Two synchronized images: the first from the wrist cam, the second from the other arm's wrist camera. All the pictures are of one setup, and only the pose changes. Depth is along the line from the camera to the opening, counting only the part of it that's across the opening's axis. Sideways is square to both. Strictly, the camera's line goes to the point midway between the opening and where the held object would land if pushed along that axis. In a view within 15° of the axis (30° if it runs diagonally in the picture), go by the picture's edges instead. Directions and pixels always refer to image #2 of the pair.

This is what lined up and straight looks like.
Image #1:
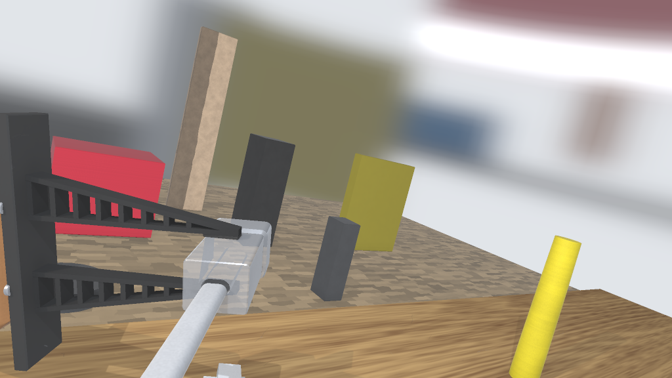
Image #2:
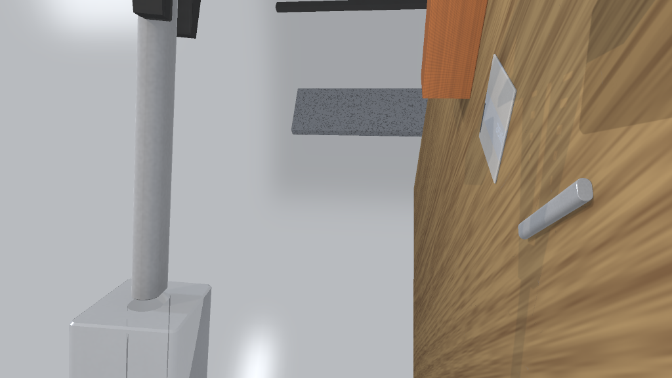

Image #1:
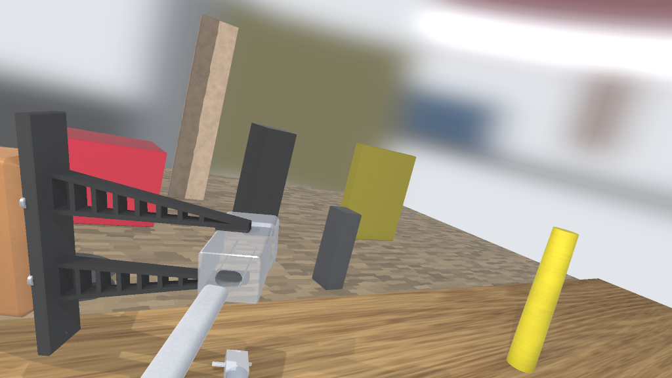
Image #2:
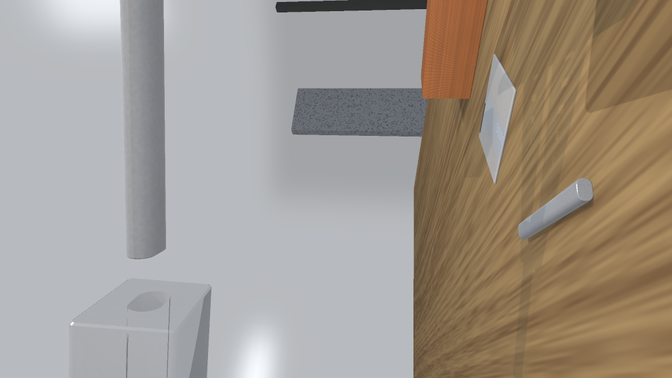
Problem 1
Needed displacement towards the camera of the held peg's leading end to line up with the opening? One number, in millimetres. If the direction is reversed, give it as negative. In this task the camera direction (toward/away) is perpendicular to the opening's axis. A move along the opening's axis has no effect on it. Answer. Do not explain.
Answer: -1.9
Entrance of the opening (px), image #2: [149, 300]
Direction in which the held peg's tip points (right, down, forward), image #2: [-0.05, 0.99, 0.14]

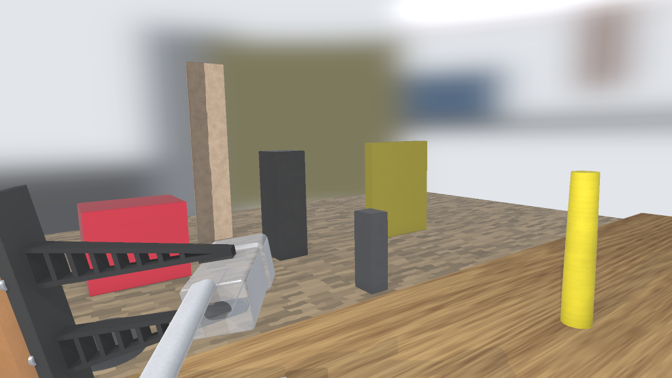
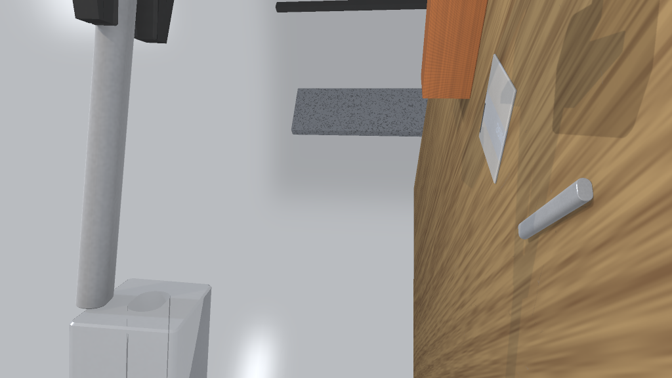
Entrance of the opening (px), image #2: [149, 300]
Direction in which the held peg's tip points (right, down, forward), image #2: [-0.12, 0.99, 0.08]
